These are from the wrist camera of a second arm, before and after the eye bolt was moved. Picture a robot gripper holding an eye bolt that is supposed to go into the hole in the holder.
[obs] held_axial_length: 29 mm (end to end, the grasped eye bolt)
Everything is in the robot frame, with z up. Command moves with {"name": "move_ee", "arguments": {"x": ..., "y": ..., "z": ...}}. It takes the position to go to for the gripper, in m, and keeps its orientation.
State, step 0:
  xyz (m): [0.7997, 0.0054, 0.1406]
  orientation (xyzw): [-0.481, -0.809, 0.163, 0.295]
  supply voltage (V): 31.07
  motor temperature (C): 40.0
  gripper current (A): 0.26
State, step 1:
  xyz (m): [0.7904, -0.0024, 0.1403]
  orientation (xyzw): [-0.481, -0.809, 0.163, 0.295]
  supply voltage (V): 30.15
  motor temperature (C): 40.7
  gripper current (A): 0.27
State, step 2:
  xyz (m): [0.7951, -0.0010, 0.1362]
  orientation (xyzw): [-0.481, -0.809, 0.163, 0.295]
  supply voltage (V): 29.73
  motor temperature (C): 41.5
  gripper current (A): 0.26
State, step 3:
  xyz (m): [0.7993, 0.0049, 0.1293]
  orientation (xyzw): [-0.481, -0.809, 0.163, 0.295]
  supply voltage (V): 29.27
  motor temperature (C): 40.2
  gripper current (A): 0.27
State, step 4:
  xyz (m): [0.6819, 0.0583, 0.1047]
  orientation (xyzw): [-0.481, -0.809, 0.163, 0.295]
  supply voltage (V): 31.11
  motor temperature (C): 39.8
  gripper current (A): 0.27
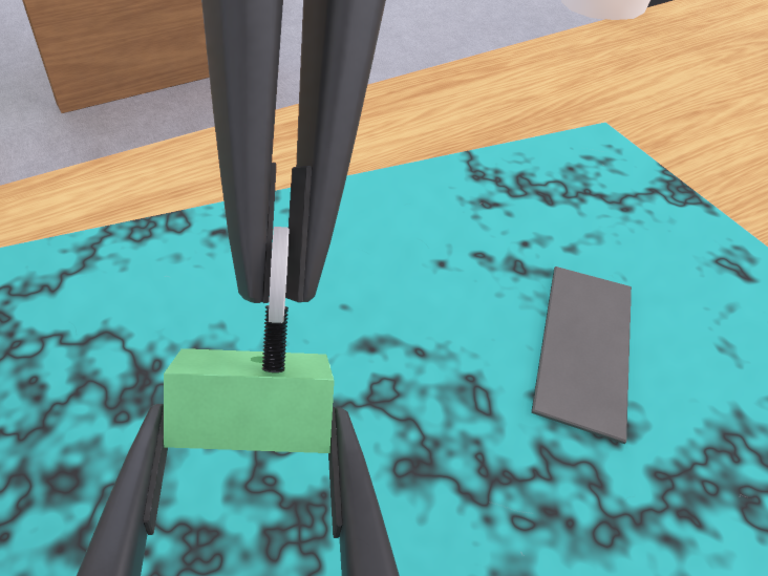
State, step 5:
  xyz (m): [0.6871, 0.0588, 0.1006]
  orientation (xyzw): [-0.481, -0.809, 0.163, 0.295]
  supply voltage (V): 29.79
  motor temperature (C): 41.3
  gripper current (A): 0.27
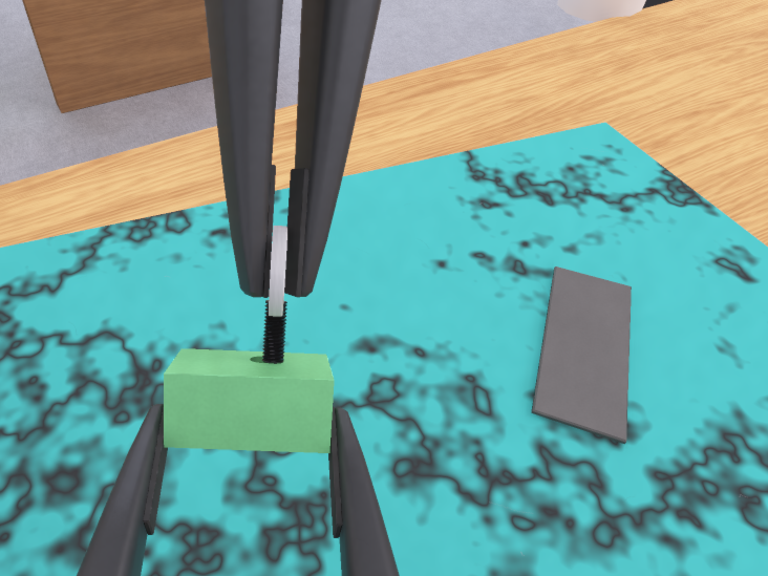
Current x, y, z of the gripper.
[0.6871, 0.0588, 0.1006]
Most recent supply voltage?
29.79 V
